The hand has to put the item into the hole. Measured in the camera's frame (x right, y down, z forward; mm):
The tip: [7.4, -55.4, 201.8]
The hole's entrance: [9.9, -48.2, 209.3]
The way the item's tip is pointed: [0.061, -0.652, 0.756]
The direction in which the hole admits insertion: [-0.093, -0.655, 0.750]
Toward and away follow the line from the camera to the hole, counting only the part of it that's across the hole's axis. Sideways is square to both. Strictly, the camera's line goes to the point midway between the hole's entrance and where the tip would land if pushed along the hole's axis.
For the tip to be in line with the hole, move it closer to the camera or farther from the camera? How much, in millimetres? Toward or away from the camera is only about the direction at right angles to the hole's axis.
10.7 mm farther
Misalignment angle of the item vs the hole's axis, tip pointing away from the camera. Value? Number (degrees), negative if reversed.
3
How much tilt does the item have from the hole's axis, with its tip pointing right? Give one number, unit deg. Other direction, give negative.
8
